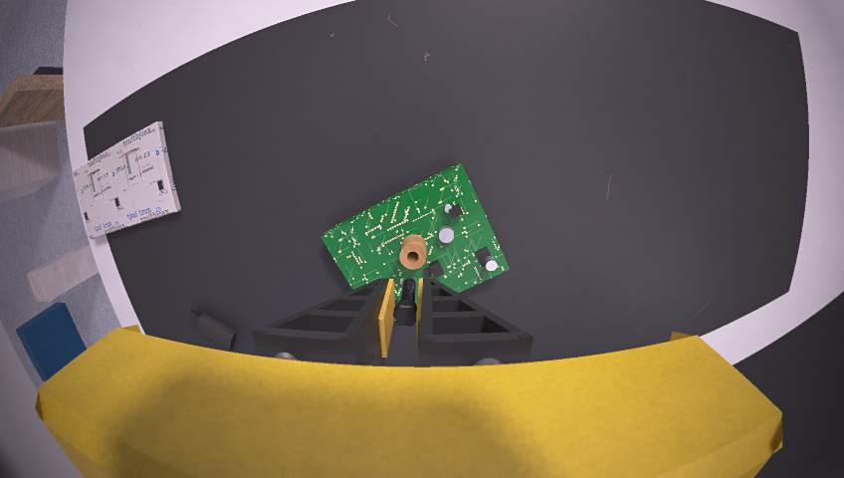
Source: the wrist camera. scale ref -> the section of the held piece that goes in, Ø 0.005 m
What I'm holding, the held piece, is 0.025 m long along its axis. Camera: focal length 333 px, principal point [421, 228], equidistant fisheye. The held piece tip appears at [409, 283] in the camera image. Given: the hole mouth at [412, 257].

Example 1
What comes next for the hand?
It's lined up and straight, so push it straight in.
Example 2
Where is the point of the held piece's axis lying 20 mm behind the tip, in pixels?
[406, 309]
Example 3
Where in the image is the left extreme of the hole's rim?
[407, 256]
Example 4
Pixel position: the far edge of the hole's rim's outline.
[412, 262]
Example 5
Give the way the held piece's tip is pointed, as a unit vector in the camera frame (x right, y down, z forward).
[0.02, -0.28, 0.96]
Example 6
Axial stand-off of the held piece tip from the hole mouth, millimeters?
28.2 mm
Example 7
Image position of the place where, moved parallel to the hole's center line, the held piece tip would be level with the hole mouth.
[412, 256]
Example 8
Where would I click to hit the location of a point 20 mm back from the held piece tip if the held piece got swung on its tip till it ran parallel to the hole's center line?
[406, 309]
